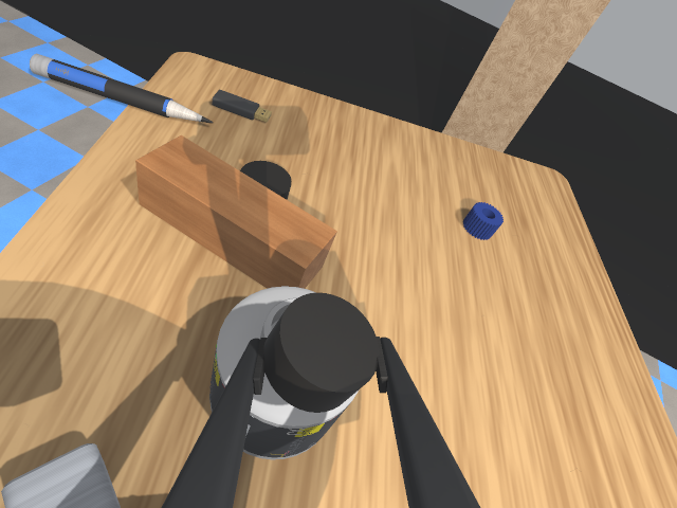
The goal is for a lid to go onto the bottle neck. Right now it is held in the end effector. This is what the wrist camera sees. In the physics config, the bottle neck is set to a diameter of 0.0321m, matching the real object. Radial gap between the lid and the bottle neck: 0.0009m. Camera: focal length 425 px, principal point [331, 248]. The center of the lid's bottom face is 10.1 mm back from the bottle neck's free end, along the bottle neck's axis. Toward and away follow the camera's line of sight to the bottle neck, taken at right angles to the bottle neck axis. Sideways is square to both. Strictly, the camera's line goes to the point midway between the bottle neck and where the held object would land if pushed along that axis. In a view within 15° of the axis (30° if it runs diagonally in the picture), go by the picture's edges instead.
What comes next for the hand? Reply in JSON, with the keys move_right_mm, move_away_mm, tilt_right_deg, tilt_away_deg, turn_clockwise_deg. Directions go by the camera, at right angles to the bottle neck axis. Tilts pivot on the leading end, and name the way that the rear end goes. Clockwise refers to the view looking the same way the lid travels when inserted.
{"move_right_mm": -8.3, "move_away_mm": 17.1, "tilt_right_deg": -8, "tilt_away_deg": -4, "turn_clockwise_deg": 0}
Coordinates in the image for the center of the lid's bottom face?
[310, 362]
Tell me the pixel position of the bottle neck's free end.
[302, 329]
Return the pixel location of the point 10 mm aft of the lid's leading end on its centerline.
[321, 350]
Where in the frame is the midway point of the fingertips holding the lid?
[320, 343]
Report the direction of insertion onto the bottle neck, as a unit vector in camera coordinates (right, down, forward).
[-0.27, 0.63, 0.73]
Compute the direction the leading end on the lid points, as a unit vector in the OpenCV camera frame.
[-0.42, 0.61, 0.67]
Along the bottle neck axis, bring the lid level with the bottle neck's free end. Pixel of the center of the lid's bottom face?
[304, 373]
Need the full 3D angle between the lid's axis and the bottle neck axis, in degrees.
9
